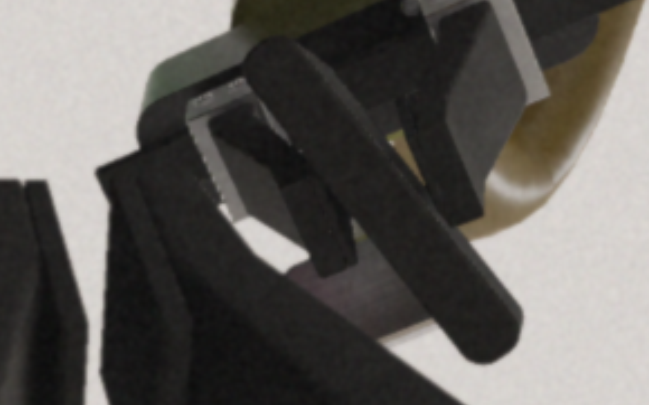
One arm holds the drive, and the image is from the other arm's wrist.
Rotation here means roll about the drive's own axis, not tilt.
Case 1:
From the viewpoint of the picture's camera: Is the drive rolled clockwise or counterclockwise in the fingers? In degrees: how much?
16 deg counterclockwise

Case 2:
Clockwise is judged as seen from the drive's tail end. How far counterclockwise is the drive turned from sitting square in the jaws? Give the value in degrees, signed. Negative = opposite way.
-16

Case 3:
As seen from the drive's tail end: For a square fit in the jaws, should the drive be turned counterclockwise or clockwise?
counterclockwise

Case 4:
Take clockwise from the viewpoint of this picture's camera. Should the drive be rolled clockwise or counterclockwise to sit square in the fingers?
clockwise
